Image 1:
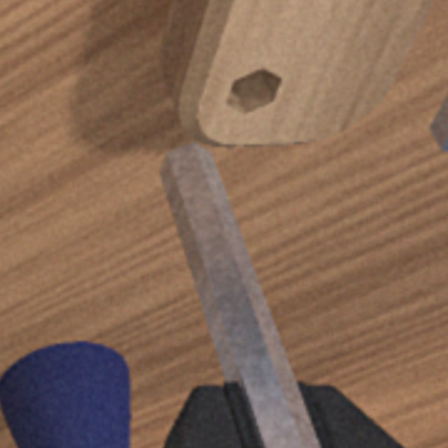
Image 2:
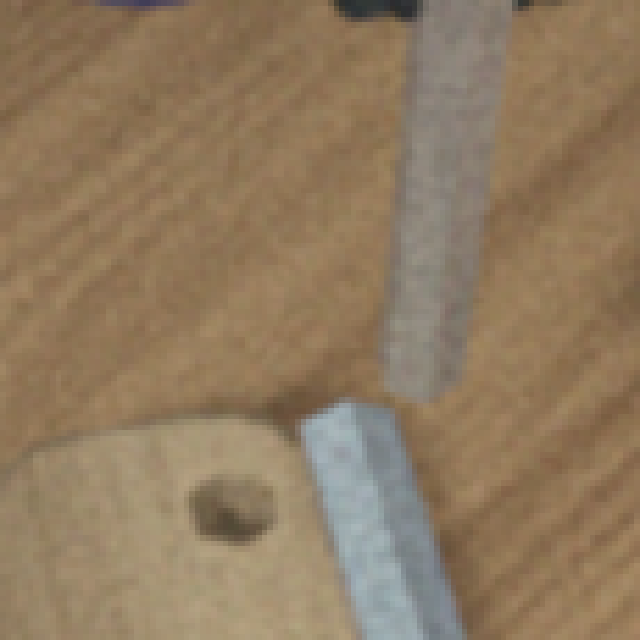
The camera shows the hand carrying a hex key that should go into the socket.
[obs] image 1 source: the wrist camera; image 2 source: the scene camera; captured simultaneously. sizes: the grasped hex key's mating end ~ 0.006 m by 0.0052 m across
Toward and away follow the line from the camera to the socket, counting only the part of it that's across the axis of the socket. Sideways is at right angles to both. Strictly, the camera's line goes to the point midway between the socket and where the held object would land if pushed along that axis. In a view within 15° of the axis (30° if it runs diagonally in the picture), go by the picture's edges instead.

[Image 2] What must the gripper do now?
Turn the hex key 4° counterclockwise, as seen from its tail end. Shift the hex key 11.9 mm left and 2.3 mm to the near side. Then push it straight in.
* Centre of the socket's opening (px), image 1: (253, 91)
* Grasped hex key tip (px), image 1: (184, 160)
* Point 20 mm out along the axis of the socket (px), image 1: (299, 200)
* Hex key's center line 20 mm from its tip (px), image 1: (226, 284)
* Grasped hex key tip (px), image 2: (419, 372)
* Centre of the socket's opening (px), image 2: (233, 508)
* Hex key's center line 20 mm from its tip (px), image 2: (443, 170)
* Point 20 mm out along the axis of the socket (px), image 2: (240, 327)
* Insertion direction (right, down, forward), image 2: [0.00, 0.56, 0.83]
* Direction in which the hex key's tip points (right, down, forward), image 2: [0.00, 0.56, 0.83]
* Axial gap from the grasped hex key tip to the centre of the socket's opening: 13.9 mm
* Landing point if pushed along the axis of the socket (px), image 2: (405, 495)
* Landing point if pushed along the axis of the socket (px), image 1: (158, 87)
